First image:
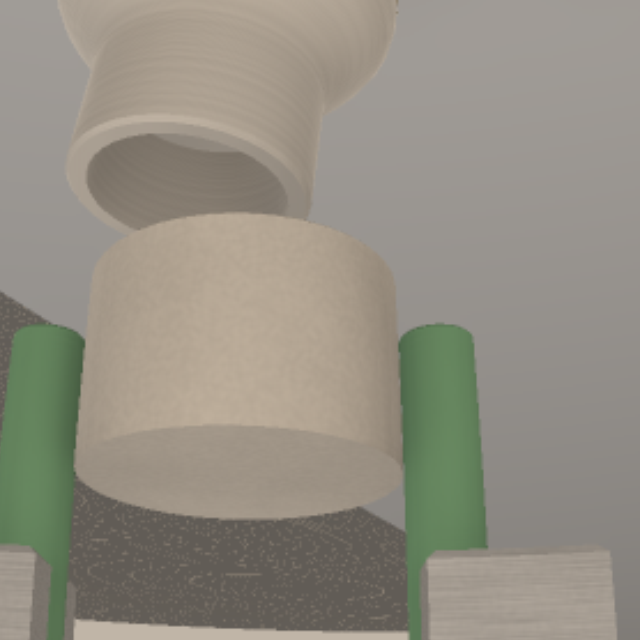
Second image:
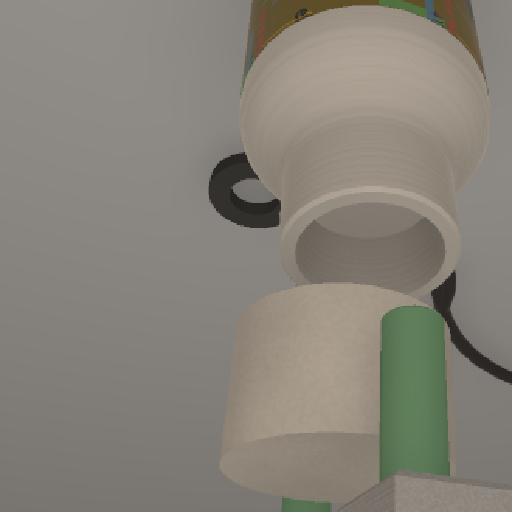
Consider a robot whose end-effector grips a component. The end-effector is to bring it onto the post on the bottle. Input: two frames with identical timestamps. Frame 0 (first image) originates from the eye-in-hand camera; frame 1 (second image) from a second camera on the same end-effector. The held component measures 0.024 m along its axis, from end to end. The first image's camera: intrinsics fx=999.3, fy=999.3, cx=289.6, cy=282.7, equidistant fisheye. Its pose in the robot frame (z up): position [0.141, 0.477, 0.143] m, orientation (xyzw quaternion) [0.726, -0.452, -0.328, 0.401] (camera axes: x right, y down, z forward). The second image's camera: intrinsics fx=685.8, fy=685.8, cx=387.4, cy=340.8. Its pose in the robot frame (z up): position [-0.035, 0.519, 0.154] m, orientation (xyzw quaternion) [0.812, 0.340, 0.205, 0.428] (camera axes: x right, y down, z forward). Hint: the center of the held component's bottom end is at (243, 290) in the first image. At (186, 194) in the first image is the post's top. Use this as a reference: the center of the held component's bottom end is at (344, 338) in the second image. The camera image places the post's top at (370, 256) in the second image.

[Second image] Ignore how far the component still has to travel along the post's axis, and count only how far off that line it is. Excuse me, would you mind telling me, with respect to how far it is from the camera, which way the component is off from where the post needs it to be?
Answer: Too far from the camera
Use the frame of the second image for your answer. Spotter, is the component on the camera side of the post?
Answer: No
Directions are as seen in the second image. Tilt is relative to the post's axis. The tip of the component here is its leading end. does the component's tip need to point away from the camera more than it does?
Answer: yes
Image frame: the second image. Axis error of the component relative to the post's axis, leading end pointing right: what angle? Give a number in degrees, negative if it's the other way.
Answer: 3
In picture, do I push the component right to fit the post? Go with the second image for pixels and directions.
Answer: Yes
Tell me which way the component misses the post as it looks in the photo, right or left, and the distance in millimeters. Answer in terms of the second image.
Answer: Left, 5 millimeters
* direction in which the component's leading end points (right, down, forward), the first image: [0.00, -0.89, 0.46]
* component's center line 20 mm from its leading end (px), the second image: (340, 447)
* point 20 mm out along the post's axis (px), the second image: (374, 352)
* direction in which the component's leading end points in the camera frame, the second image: [0.00, -0.89, 0.46]
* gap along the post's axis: 12 mm
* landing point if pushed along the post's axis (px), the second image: (343, 284)
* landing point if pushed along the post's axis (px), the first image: (256, 207)
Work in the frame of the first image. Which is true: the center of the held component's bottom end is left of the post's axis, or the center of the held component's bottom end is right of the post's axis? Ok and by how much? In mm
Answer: right, 9 mm
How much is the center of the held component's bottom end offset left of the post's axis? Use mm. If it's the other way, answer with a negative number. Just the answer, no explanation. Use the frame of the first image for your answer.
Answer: -9
